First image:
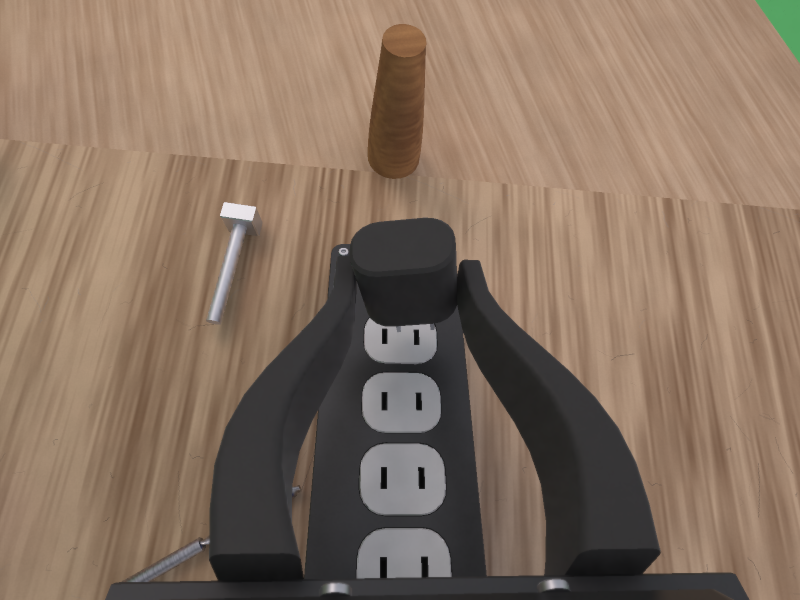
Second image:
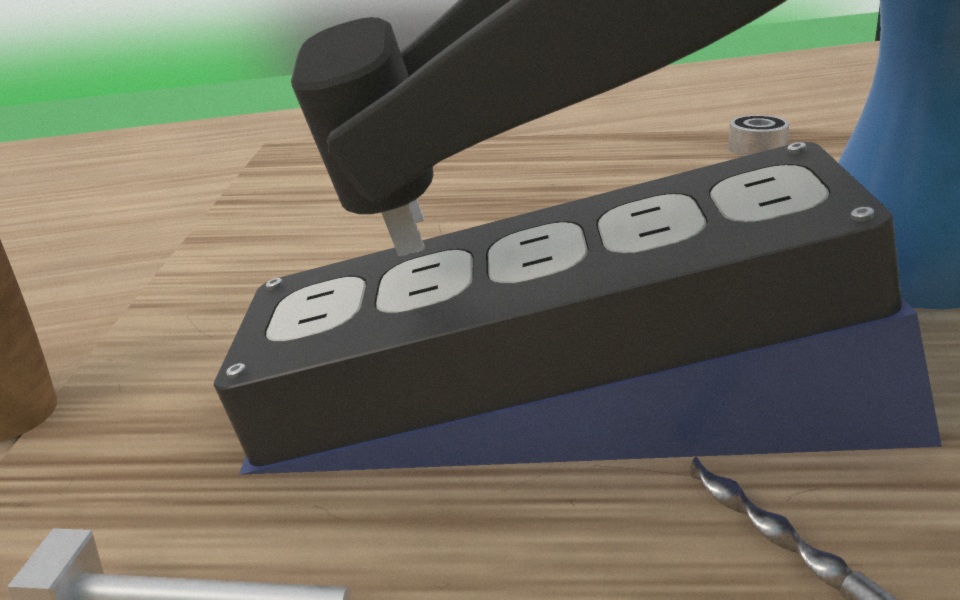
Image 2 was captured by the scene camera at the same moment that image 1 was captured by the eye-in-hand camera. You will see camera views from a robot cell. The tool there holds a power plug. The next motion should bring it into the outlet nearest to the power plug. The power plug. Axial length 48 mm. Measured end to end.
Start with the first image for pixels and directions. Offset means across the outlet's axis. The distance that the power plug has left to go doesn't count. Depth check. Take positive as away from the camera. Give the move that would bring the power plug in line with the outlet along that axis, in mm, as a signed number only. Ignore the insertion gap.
-1.6
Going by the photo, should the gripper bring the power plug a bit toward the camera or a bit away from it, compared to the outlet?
A bit toward the camera, 1.6 mm.
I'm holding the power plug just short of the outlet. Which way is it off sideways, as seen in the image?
Right.
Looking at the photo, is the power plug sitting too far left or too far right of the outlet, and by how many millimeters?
Too far right, 4.9 mm
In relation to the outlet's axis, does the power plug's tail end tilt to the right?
No
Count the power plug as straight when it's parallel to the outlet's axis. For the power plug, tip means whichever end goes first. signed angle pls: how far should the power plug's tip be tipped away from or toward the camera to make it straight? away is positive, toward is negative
-2°
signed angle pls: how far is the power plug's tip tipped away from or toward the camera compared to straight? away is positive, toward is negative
+2°
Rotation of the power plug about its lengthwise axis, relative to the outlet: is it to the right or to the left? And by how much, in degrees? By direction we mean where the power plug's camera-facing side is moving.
0 degrees
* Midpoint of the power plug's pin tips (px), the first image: (415, 324)
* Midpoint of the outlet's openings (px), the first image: (400, 336)
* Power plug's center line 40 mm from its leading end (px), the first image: (404, 261)
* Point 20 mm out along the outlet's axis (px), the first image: (404, 310)
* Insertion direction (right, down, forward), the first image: [-0.07, 0.54, 0.84]
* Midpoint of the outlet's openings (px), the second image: (424, 279)
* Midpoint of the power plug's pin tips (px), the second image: (411, 237)
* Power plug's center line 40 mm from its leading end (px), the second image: (354, 84)
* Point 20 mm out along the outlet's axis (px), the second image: (398, 201)
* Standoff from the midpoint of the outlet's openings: 8.9 mm
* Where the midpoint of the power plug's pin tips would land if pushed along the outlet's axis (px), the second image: (422, 270)
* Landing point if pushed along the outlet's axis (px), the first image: (413, 335)
